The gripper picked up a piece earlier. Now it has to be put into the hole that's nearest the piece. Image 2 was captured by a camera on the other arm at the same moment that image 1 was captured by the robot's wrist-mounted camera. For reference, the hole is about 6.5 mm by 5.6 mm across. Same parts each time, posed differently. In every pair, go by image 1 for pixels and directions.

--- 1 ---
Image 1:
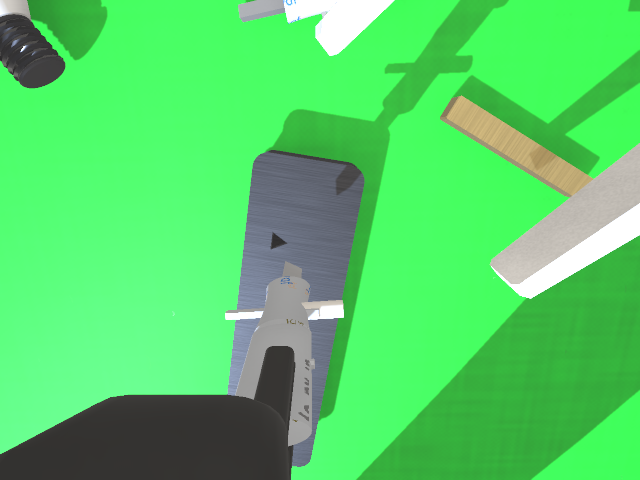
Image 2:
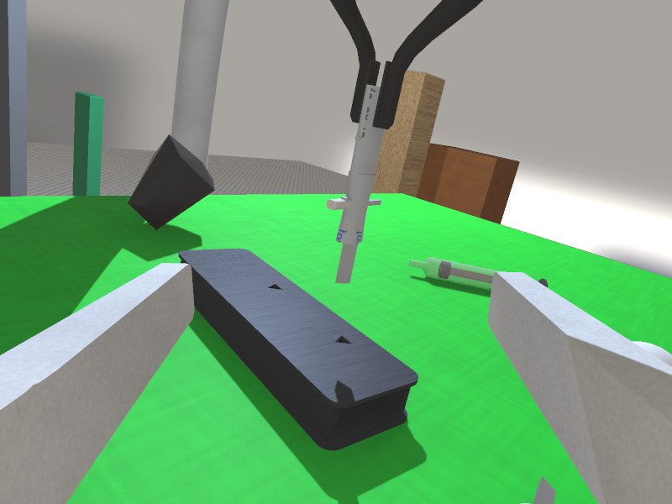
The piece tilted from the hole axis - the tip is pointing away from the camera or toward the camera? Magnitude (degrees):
away, 1°
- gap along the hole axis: 26.5 mm

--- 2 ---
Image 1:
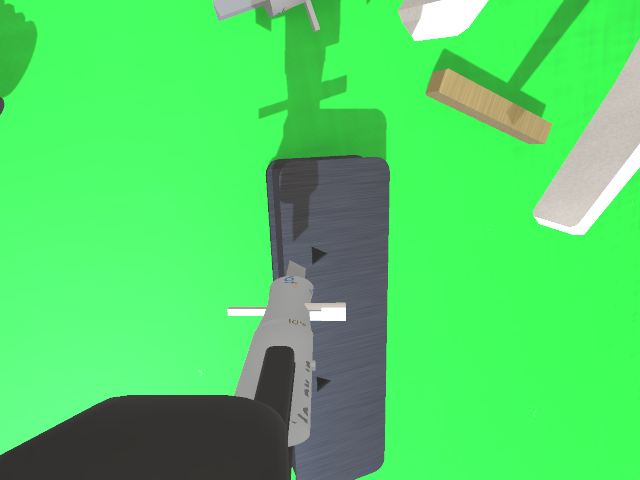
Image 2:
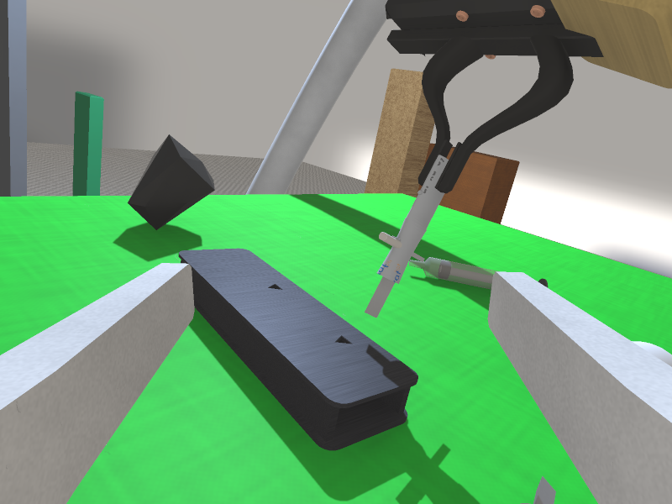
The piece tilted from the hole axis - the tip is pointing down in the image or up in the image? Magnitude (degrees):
up, 1°
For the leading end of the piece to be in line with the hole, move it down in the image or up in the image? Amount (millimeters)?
up, 0.3 mm
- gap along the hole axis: 10.2 mm
